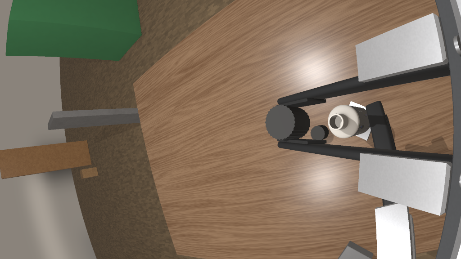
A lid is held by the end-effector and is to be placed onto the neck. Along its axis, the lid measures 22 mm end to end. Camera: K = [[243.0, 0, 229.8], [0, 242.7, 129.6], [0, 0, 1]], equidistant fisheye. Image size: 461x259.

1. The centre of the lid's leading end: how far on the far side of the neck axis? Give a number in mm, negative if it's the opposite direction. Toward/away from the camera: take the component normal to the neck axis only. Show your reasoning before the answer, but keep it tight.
Leading end at (296, 123), neck at (335, 121)
Gap along the axis ≈ 82.3 mm
Pushed straight on, it lands at (333, 121)
Its miss has a component of 2.2 px away from the camera
Scale that way ≈ 0.93 px/mm
Offset = 2.2 / 0.93 = 2.4 mm
Answer: +2.4
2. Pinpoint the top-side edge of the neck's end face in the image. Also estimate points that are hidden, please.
(335, 113)
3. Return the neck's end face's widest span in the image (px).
17
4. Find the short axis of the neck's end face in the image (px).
15
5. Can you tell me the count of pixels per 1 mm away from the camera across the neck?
0.9
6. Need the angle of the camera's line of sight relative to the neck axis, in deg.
18
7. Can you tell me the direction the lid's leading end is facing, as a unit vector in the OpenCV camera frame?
[0.68, 0.00, 0.73]
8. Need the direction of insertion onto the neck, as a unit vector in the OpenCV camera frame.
[0.68, -0.05, 0.73]
